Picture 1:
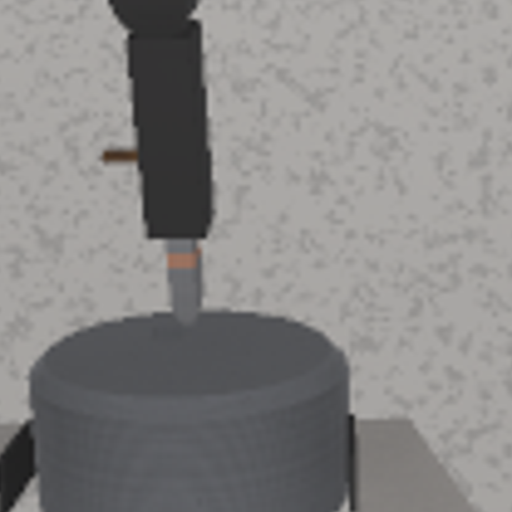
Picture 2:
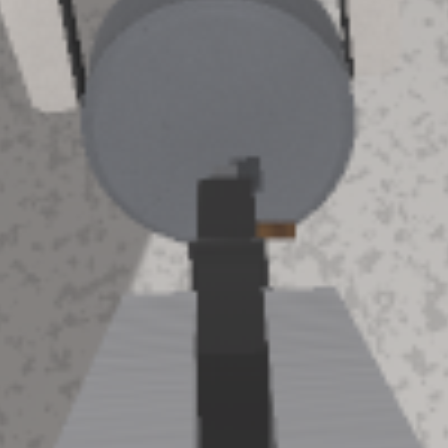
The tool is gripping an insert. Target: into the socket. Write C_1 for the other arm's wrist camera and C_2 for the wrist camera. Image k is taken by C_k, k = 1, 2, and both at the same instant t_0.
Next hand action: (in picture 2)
Swing the insert's rear end 9 deg away from the camera, pivoting on its tip. Roll it 5 deg counterclockwise, as seen from its rear end. Move the insert 2.8 mm right and 1.1 mm away from the camera. Then guide it straight in.
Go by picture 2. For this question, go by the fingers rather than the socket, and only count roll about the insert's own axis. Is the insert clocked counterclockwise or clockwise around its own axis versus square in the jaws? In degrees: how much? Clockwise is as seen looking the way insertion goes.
Can't tell exactly from this view: probably between 24 deg clockwise and 10 deg counterclockwise. A closer look or another angle would help.
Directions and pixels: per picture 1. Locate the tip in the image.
(189, 319)
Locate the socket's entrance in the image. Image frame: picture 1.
(168, 333)
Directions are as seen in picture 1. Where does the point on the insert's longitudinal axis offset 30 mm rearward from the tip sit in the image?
(166, 58)
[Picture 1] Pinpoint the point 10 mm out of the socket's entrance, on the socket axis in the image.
(163, 248)
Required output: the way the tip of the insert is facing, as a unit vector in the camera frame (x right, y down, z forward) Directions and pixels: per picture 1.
[0.05, 0.88, 0.47]
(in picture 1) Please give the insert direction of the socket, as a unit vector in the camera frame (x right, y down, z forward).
[0.02, 0.94, 0.33]
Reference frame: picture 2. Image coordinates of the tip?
(225, 175)
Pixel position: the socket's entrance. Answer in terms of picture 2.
(247, 175)
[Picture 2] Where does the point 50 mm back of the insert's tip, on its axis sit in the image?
(231, 348)
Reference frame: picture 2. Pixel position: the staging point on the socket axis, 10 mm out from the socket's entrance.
(249, 214)
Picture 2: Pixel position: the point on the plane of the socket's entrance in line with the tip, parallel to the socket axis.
(225, 168)
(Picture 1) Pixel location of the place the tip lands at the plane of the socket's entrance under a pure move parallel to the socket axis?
(190, 336)
